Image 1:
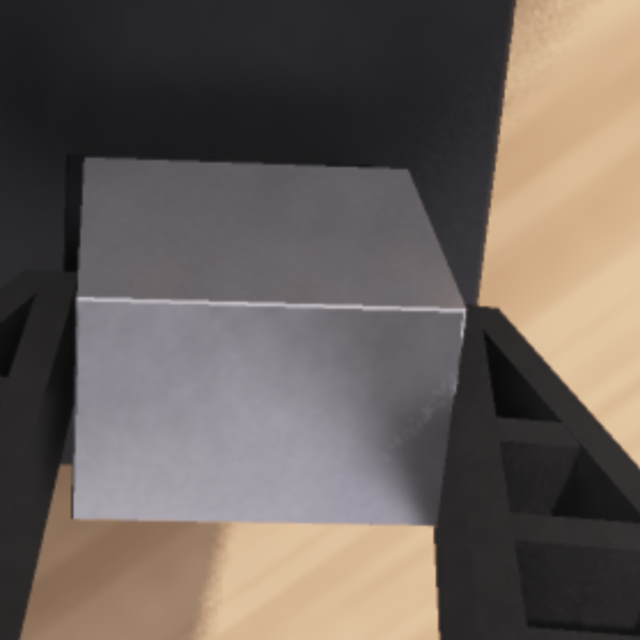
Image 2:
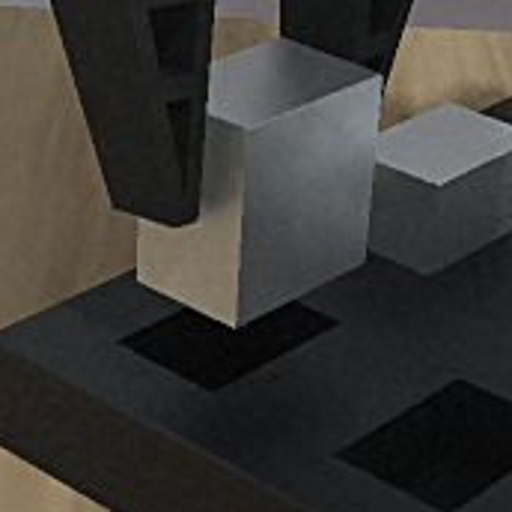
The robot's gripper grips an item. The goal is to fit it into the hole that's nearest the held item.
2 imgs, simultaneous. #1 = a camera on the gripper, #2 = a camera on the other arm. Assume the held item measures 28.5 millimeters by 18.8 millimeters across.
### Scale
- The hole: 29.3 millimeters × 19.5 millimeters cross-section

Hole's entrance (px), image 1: [214, 253]
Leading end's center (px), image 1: [240, 259]
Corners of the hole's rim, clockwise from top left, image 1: [66, 154], [372, 165], [355, 347], [61, 338]
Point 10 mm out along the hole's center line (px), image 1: [220, 296]
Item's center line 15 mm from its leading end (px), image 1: [252, 333]
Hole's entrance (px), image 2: [230, 332]
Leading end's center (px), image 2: [252, 272]
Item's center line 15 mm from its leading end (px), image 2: [258, 176]
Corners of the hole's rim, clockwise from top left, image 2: [114, 342], [246, 277], [342, 322], [212, 392]
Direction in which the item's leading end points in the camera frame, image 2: [-0.06, 0.84, 0.53]
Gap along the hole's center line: 12 mm
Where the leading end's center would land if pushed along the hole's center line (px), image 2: [248, 347]
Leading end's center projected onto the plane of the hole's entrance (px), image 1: [232, 208]

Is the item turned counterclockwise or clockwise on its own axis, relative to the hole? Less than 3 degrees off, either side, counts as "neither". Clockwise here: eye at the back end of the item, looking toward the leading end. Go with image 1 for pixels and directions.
neither

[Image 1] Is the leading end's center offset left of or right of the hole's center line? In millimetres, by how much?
2 mm right

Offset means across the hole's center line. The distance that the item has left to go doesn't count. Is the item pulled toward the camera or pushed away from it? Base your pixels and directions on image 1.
pulled

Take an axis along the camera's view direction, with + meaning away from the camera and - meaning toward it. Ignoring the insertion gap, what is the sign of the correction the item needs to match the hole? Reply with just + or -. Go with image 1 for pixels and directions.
+
